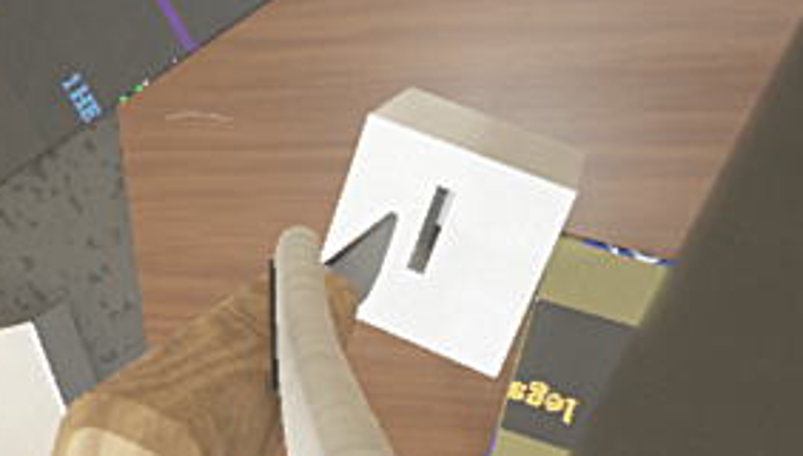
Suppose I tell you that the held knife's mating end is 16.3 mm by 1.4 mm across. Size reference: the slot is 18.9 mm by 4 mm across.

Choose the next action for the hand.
Swing the held knife's tail end 2 degrees left and 7 degrees down in the image, pivoting on its tip. Shift the held knife 5 mm right and 1 mm down in the image. Then push it straight in.
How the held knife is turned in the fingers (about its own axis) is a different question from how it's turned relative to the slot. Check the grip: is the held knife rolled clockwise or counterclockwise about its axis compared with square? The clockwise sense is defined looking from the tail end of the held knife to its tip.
counterclockwise
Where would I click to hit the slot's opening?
(430, 230)
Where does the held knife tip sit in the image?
(388, 246)
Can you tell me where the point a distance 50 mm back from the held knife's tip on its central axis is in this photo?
(317, 312)
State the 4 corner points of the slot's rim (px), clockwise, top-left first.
(437, 183), (456, 191), (423, 276), (405, 268)
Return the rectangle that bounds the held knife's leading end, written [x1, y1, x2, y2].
[377, 219, 399, 273]
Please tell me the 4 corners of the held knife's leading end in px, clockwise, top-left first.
(395, 219), (399, 220), (380, 273), (377, 271)
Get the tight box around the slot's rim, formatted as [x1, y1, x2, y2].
[405, 183, 456, 276]
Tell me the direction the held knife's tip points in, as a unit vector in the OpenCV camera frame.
[0.31, -0.15, 0.94]
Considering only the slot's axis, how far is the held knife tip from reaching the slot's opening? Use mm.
17 mm
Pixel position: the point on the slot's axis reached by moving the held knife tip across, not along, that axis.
(412, 256)
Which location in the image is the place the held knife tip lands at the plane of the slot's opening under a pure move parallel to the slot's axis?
(407, 221)
